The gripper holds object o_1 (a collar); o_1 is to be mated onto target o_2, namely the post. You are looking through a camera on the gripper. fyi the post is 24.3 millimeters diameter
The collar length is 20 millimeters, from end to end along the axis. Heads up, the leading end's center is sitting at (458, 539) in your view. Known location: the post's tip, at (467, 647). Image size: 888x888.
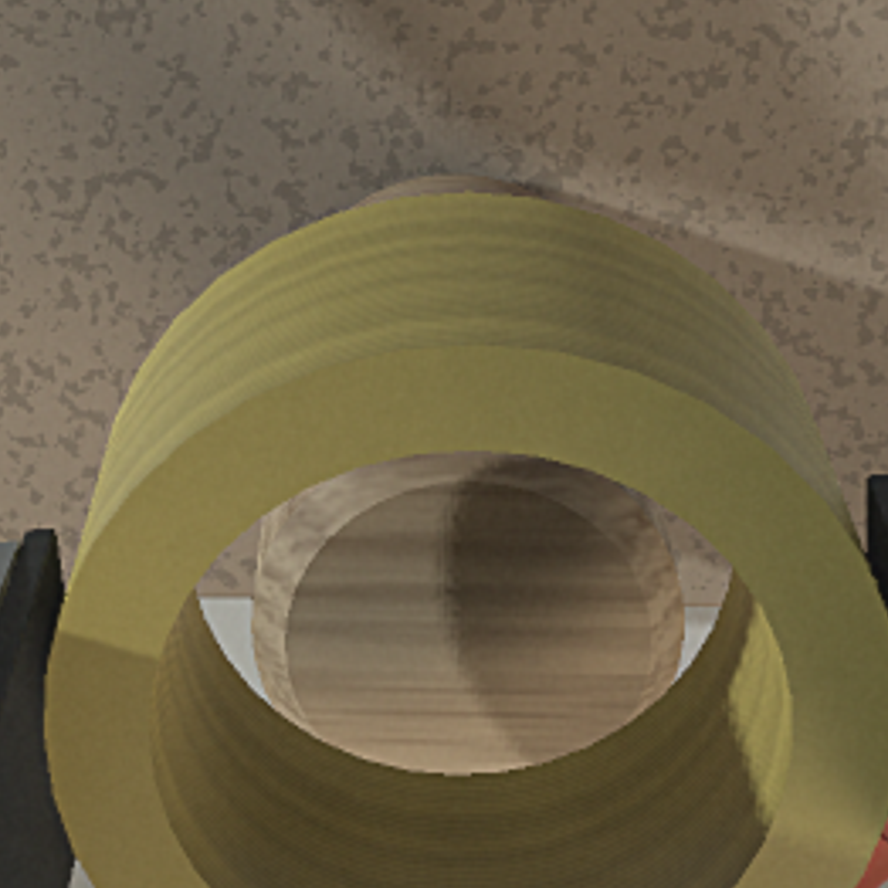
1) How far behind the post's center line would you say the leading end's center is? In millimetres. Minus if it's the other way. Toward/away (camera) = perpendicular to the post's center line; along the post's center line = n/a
-11.1
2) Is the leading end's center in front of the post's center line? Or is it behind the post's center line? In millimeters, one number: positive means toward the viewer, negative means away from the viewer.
11.1
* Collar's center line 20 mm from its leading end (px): (467, 742)
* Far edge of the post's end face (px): (474, 802)
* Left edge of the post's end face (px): (285, 654)
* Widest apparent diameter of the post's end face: 366 px
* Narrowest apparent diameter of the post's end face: 319 px
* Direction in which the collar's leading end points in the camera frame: [0.08, -0.42, 0.90]
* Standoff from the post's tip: 9.0 mm
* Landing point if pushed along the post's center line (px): (455, 466)
